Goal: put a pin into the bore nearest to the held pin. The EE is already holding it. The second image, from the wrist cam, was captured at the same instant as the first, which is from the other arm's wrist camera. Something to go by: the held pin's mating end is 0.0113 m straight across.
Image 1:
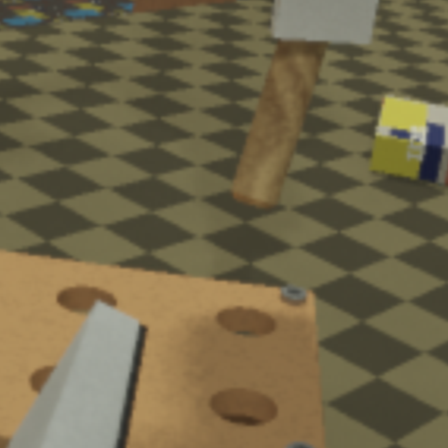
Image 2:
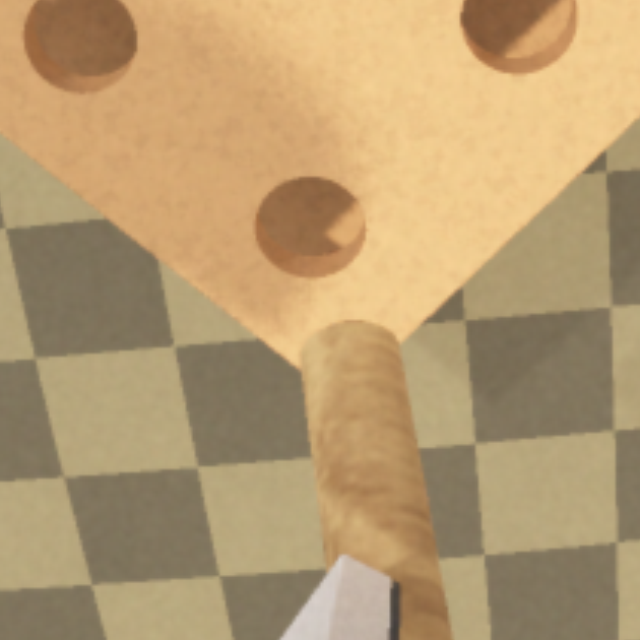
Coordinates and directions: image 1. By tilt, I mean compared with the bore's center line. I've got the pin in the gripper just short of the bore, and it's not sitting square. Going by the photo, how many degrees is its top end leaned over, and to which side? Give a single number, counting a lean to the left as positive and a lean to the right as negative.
-9°
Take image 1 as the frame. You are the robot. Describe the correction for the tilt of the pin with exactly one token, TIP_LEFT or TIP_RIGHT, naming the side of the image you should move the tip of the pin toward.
TIP_RIGHT
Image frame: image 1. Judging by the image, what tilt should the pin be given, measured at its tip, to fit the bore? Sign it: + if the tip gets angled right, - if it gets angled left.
9°
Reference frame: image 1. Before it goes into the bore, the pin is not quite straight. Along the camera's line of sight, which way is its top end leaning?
Away from the camera
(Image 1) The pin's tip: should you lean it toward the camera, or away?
away
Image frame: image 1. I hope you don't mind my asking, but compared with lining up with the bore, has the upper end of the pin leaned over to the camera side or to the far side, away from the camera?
Far side
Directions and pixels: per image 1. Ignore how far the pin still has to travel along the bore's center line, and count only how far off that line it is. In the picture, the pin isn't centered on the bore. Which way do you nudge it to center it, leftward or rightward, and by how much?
Rightward, 2.8 mm
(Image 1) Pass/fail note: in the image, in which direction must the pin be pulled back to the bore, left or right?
Right
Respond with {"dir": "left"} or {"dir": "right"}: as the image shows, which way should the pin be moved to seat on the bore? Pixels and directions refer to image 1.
{"dir": "right"}
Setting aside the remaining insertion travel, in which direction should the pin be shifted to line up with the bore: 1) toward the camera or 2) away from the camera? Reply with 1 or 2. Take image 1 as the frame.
1
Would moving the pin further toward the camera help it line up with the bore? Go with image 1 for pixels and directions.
Yes
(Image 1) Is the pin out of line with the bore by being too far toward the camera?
No
